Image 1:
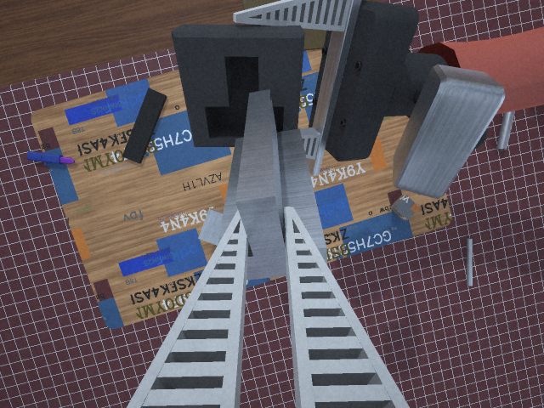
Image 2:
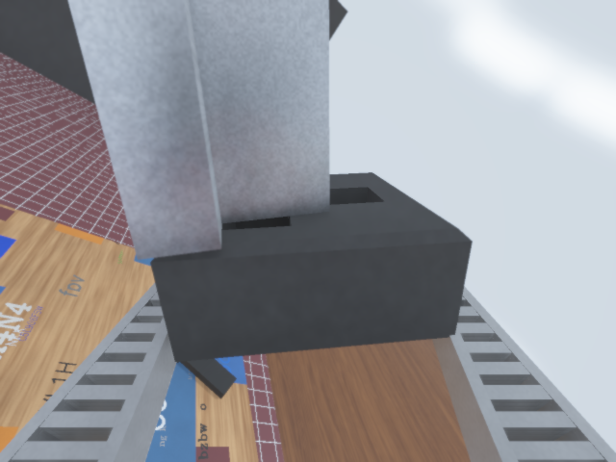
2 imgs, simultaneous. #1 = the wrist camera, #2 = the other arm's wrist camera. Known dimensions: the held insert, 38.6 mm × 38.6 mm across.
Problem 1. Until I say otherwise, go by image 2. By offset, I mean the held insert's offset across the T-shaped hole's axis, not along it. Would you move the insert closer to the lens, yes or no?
No

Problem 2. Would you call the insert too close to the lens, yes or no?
Yes

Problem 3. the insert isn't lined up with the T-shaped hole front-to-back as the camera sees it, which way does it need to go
back, away from the camera

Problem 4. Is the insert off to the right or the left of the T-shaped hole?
It's off to the left.

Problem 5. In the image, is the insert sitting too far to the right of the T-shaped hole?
No

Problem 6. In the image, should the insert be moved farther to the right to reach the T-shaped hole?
Yes
